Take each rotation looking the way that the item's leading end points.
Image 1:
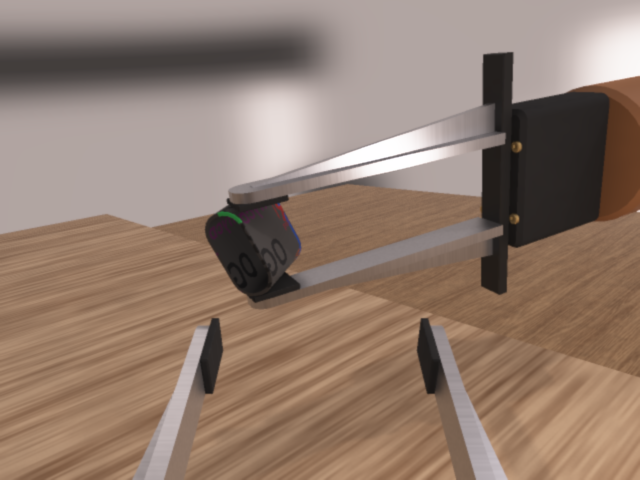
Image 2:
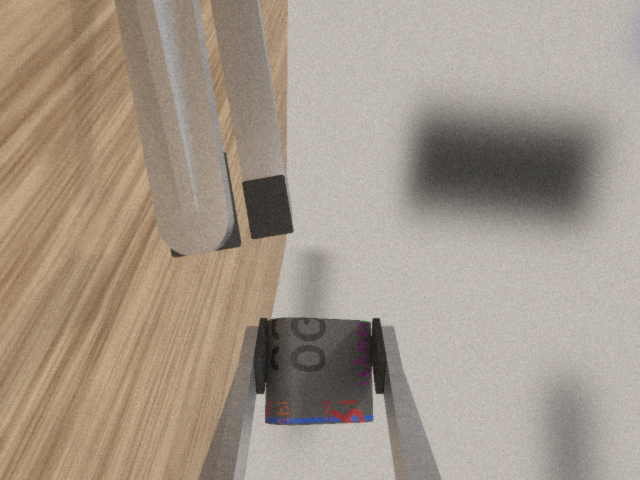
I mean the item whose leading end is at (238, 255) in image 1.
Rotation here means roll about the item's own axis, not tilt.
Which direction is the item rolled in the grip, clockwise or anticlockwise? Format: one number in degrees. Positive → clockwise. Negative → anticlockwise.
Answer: +23
